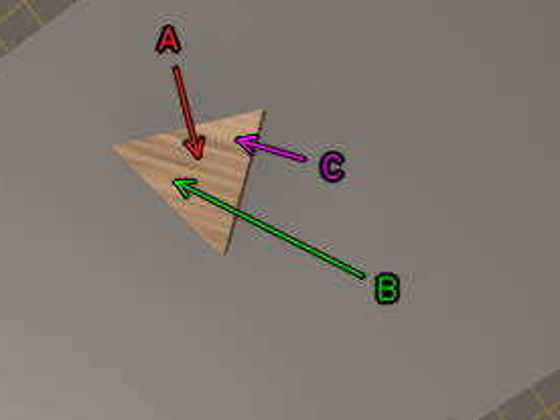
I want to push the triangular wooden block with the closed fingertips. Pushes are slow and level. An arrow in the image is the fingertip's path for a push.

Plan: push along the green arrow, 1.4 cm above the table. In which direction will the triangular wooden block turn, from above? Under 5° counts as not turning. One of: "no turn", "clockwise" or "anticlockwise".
clockwise
